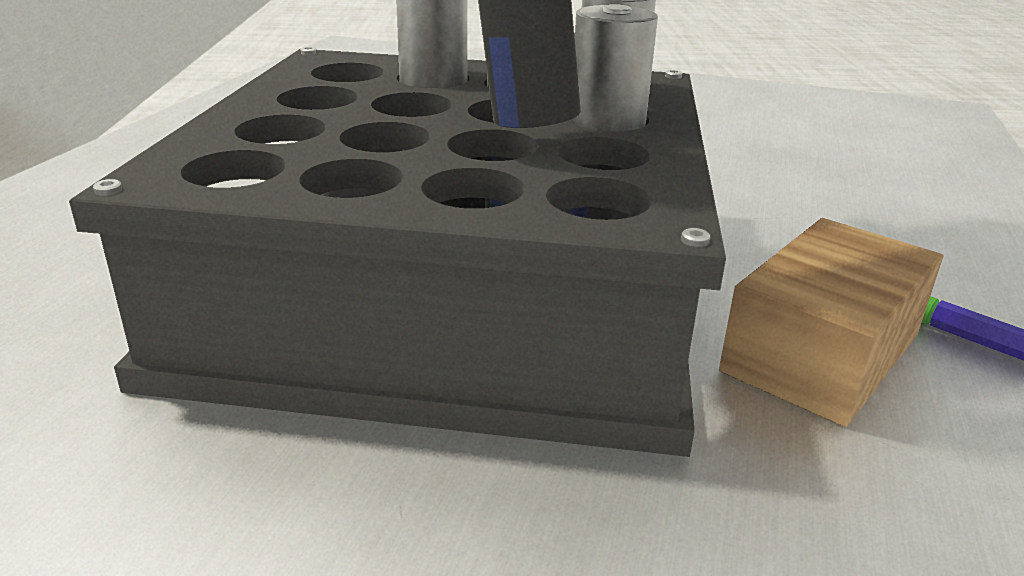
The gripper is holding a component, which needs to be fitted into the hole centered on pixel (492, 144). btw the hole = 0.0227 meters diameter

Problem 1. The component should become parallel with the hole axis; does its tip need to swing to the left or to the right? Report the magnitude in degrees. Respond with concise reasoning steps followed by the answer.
Tip at (537, 117)
20 mm back along its center line: (527, 30)
If it were straight, that would be at (541, 31)
The difference has a component of 12.9 px to the left
At about 4.39 px/mm, that's 12.9 / 4.39 = 2.9 mm
Its rear end leans asin(2.9 / 20) = 8° that way, so its tip points to the right
Answer: left, 8 degrees

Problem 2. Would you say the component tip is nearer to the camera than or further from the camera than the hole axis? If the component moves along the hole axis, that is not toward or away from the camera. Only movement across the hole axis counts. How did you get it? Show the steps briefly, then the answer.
Tip at (537, 117), hole at (492, 144)
Gap along the axis ≈ 8.4 mm
Pushed straight in, it lands at (535, 150)
Its miss has a component of 5.1 px nearer to the camera
Scale that way ≈ 1.42 px/mm
Offset = 5.1 / 1.42 = 3.6 mm
Answer: nearer

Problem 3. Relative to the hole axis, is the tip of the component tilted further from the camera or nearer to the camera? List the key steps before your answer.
If it were straight, the component would be seen about 72° from end-on
It's seen about 77° from end-on
Its rear end leans 77 - 72 = 5° further from the camera, so its tip points nearer to the camera
Answer: nearer

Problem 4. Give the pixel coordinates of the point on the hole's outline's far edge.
(494, 129)

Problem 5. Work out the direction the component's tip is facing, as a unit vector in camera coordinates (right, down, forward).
[0.12, 0.90, 0.42]

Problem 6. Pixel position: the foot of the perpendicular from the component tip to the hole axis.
(493, 111)

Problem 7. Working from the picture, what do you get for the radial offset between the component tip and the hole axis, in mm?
11.2 mm
